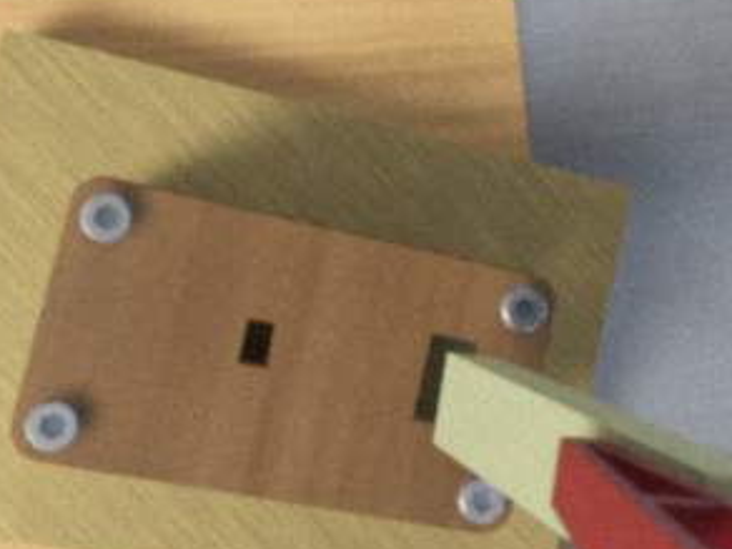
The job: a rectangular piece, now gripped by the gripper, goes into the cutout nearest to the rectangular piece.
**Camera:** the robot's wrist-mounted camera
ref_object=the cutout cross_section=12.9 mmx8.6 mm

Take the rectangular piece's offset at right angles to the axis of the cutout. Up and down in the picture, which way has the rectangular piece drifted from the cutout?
Down

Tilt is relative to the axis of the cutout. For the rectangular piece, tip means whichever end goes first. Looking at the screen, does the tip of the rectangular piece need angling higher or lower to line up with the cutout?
Lower

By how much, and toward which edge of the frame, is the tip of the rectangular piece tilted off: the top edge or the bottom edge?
2° toward the top edge

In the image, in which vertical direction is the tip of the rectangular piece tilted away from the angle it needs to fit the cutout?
Up

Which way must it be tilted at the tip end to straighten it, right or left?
right

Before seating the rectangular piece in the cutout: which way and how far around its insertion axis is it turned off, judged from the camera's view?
counterclockwise 4°

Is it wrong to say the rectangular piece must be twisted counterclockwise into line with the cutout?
Yes
